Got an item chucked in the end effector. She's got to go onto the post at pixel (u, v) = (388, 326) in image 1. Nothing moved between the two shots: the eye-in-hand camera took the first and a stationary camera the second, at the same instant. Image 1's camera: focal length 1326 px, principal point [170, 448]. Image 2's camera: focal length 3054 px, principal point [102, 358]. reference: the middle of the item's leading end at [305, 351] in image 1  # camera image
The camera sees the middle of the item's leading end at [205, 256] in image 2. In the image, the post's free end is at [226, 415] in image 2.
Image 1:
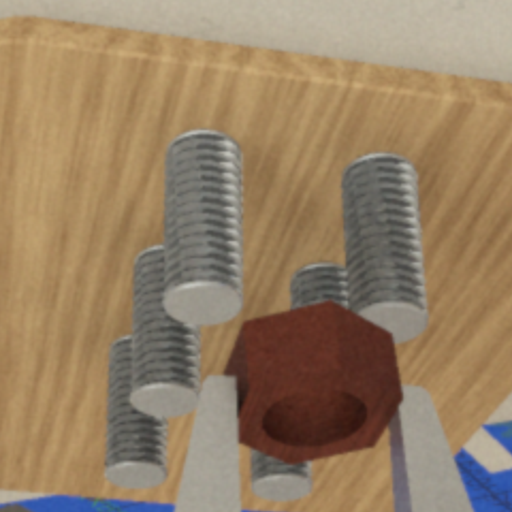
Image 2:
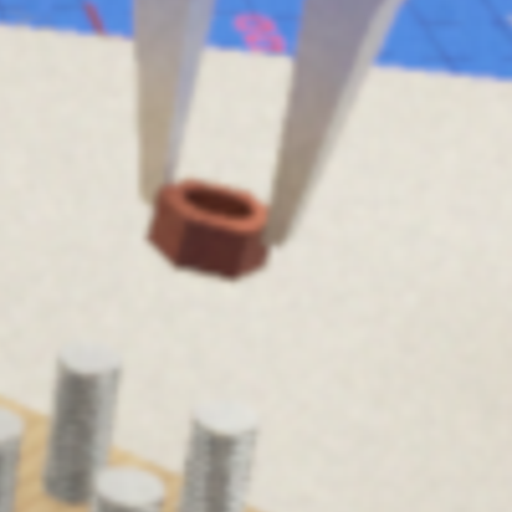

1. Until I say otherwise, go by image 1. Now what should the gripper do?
Swing the item's rear end 5° to the left and 6° further from the camera, pivoting on its leading end. Shift the item 9.4 mm to the right and 19.6 mm further from the camera. Then guide it straight on.
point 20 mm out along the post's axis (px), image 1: [398, 475]
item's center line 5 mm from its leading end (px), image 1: [310, 390]
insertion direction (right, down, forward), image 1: [0.01, -0.90, 0.43]
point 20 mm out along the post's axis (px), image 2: [246, 292]
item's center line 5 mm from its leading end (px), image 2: [213, 225]
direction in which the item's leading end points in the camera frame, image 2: [-0.22, 0.88, 0.42]
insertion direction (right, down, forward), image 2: [-0.12, 0.86, 0.49]
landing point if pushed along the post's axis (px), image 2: [192, 338]
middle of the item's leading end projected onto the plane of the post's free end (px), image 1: [302, 241]
